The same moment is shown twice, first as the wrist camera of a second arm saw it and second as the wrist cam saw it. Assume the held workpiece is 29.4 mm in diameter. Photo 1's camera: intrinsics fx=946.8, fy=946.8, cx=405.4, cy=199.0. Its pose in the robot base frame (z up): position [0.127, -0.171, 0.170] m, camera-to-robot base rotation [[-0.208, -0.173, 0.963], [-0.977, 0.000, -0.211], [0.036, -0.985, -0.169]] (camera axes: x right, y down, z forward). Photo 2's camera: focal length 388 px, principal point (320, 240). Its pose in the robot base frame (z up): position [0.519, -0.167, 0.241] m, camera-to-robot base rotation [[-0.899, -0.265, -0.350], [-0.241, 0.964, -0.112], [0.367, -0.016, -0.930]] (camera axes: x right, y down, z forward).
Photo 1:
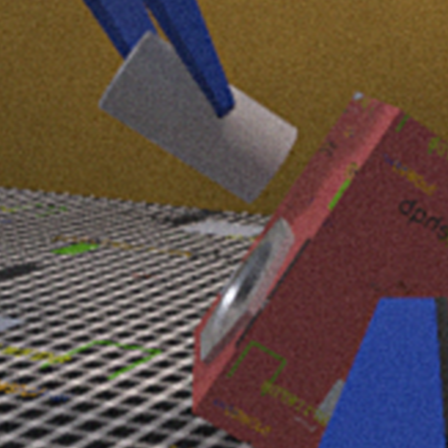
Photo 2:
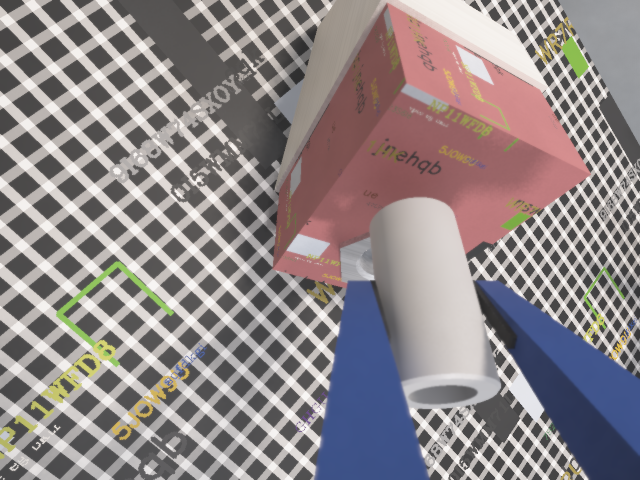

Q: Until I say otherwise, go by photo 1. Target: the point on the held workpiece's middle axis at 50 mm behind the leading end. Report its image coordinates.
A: (142, 80)

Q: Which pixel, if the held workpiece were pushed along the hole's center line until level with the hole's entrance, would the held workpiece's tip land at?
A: (299, 184)

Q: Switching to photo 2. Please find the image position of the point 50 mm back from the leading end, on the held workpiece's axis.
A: (437, 368)

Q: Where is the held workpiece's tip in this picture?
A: (411, 226)

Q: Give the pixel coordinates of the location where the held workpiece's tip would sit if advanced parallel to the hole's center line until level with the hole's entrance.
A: (407, 202)

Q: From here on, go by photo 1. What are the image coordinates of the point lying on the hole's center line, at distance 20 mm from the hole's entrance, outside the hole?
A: (188, 253)

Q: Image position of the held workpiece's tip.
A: (272, 166)

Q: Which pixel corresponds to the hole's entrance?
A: (242, 286)

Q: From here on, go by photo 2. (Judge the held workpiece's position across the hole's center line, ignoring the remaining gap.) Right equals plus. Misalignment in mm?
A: 9.2 mm

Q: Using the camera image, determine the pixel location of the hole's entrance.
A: (393, 264)

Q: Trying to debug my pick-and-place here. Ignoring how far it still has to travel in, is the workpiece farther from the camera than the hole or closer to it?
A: Closer

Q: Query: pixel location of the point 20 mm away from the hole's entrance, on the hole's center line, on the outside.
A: (398, 303)
